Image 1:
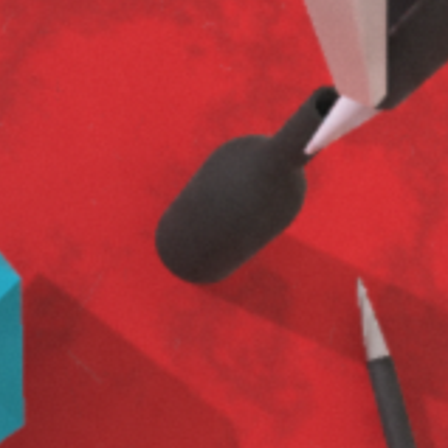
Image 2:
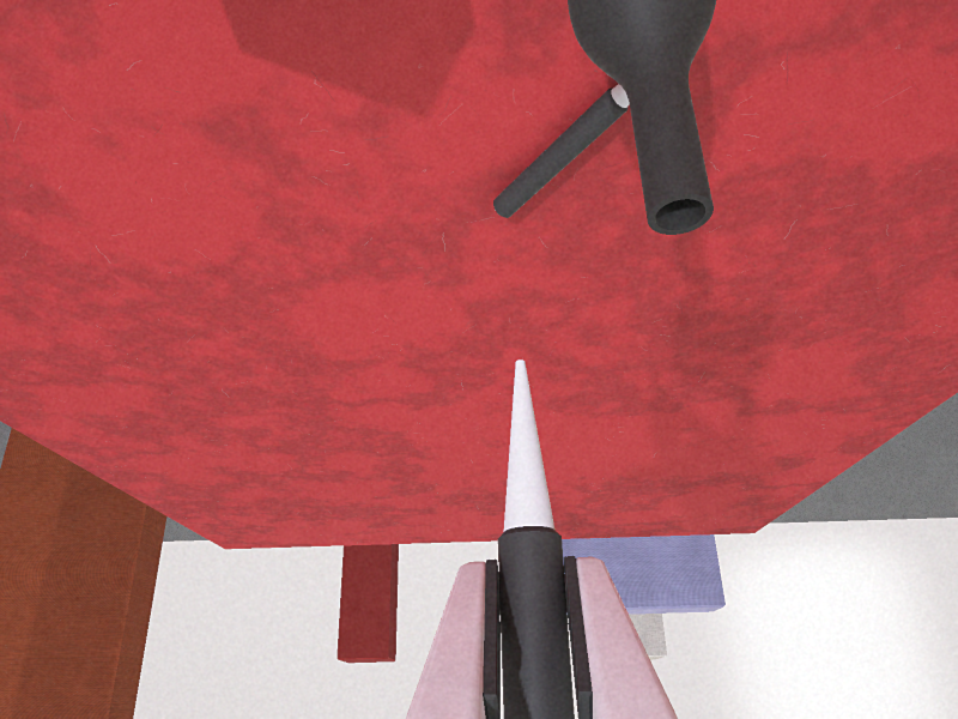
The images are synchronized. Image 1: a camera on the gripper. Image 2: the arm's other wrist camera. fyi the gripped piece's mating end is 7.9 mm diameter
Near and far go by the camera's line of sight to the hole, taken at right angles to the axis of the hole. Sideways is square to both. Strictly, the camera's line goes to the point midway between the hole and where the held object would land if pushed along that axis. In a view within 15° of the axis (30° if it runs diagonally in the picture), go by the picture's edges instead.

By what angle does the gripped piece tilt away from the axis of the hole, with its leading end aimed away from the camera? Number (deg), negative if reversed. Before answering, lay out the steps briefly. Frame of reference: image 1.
If it were straight, the gripped piece would be seen about 32° from end-on
It's seen about 32° from end-on
Its rear end leans 32 - 32 = 0°
Answer: 0

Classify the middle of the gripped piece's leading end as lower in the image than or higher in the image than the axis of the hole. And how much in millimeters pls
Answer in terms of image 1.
Lower, 3.3 mm

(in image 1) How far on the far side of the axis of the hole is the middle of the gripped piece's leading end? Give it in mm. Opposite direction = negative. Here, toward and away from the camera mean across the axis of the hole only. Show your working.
Image 1: leading end at (309, 150), hole at (332, 106)
Image 2: leading end at (520, 362), hole at (680, 215)
Let g be the gap along the axis, d the offset away from image 1's camera, and s the offset downward in image 1
s ≈ 3.3 mm
In image 1 it looks -9.2 mm out along the axis: 0.57 g + 0.82 d - 0.01 s = -9.2
In image 2 it looks 18.0 mm out along the axis: 0.81 g + 0.19 d + 0.56 s = 18.0
Solving: g = 27.0 mm, d = -29.9 mm
Answer: -29.9

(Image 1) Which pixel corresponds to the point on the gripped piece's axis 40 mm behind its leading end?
(407, 57)

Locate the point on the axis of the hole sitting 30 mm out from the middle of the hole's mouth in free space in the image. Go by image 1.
(389, 49)

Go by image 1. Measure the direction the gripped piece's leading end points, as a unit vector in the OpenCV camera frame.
[-0.48, 0.40, 0.78]

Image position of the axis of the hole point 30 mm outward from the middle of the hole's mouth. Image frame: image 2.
(706, 362)

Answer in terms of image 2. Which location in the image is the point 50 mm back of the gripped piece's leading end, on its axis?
(537, 681)

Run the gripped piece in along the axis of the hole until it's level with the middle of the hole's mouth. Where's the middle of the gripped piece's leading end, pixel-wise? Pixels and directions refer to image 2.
(513, 231)

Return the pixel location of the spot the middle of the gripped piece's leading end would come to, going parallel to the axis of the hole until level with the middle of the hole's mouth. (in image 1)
(262, 196)
